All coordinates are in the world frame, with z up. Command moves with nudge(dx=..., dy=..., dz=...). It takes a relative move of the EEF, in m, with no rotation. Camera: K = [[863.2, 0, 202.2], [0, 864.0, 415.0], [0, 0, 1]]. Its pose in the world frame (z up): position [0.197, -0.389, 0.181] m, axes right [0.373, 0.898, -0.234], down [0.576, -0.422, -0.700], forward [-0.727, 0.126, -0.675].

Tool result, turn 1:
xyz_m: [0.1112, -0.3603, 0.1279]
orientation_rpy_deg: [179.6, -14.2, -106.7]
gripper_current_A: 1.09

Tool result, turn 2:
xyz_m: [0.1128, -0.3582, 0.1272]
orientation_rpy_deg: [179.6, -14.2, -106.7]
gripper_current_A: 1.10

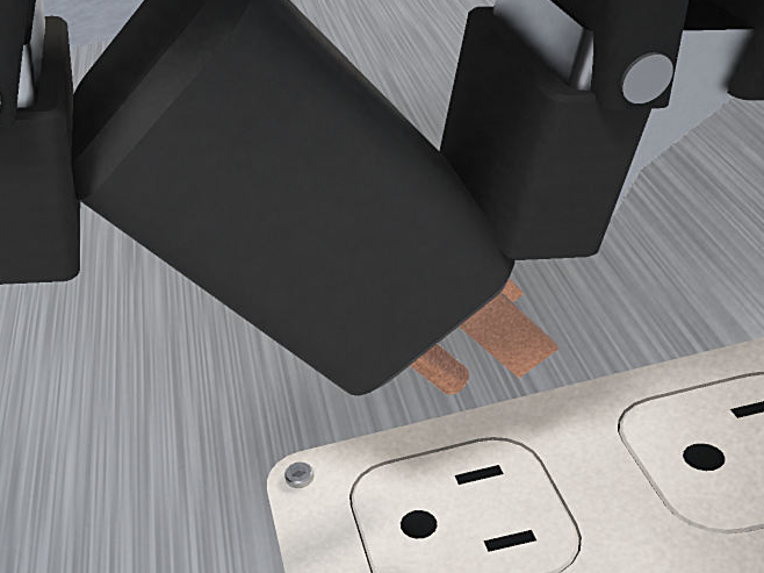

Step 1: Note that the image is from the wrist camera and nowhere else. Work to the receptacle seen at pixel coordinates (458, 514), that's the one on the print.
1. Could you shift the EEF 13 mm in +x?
nudge(dx=0.0130, dy=0.0000, dz=0.0000)
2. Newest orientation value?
[179.6, -14.2, -106.7]
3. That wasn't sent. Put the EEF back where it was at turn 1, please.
nudge(dx=-0.0016, dy=-0.0021, dz=0.0007)
